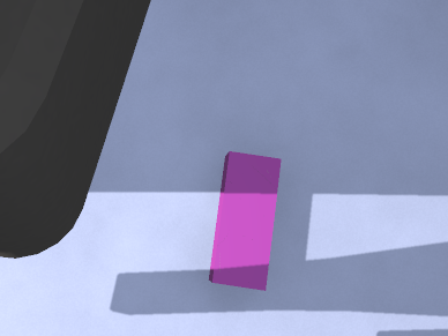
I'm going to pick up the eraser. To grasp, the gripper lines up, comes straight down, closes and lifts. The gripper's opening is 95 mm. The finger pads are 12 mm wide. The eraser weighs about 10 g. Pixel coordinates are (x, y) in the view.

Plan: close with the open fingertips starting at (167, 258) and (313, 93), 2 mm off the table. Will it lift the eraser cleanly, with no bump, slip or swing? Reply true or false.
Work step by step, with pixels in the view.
Way in: clear.
The fingers overlap it by 9 mm from their tips.
They meet a corner or a slope.
That's too steep for friction to hold.
Answer: false
